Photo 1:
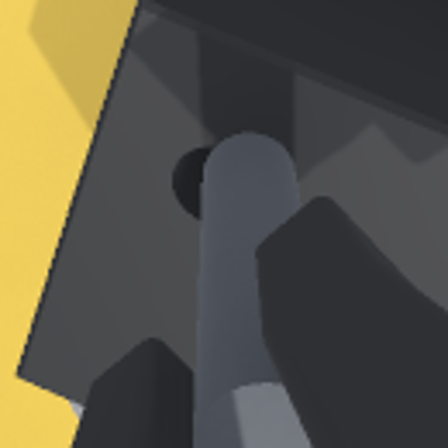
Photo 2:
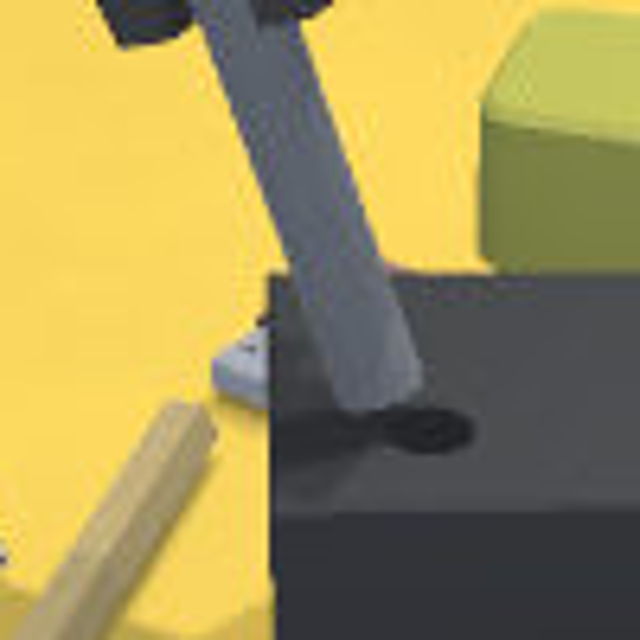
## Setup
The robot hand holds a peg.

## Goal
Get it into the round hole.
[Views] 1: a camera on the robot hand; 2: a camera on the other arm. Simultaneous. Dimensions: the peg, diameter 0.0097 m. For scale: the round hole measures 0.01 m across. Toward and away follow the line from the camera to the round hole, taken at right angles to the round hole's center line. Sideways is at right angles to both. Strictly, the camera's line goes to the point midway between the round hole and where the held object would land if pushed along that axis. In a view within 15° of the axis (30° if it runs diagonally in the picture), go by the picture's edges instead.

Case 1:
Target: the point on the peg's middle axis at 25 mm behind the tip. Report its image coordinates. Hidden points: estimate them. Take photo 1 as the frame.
[254, 264]
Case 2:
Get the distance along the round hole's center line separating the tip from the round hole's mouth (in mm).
3.4 mm
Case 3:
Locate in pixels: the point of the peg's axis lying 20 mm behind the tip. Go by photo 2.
[321, 222]
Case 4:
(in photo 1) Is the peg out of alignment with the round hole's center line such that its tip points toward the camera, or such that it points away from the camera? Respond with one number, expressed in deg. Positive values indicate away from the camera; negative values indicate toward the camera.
18.5
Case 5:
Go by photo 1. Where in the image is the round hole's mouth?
[216, 186]
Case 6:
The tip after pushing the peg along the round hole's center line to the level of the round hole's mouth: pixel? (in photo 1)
[256, 161]
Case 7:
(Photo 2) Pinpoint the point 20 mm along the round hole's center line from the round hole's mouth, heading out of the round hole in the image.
[430, 267]
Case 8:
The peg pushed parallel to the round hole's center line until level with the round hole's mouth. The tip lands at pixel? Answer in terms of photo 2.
[381, 417]
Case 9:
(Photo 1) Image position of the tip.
[249, 177]
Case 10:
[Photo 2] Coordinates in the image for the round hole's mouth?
[429, 430]
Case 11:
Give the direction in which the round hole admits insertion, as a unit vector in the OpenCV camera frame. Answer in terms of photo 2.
[-0.05, 0.77, 0.63]
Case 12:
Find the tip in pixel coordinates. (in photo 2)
[381, 390]
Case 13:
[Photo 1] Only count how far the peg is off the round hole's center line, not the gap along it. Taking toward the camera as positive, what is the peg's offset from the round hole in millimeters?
5.2 mm
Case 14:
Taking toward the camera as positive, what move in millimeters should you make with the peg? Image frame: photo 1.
-5.2 mm
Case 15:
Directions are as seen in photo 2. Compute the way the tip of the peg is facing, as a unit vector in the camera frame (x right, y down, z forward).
[0.27, 0.81, 0.52]
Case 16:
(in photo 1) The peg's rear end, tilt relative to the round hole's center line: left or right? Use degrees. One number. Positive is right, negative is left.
7.9
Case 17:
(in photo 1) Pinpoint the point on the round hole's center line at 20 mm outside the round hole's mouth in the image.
[165, 294]
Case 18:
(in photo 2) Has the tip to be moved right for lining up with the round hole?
Yes
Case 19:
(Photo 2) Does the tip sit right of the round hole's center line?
No
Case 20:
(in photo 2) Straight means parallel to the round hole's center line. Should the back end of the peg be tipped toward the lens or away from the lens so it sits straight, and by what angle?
Toward the lens, 8.2°
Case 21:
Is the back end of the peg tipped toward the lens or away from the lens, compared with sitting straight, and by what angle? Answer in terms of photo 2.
Away from the lens, 8.2°
